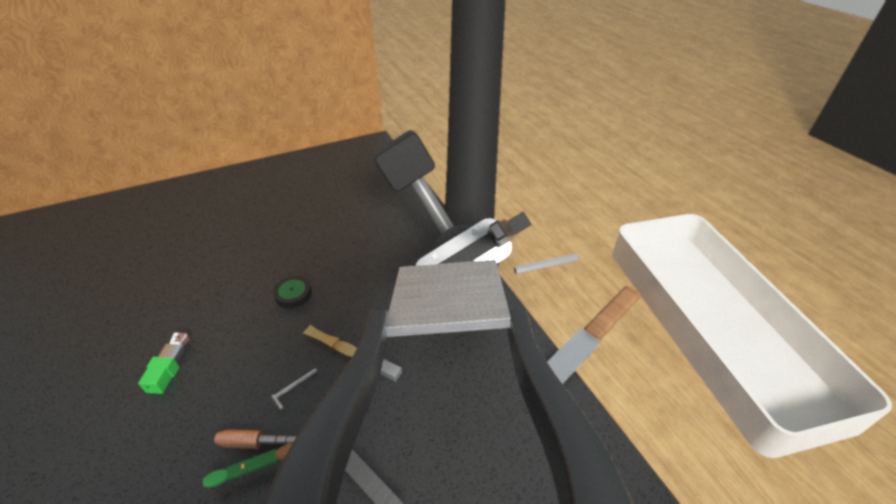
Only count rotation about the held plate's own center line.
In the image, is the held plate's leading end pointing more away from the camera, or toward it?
away
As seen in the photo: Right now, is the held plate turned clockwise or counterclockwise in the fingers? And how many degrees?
counterclockwise, 4.9°
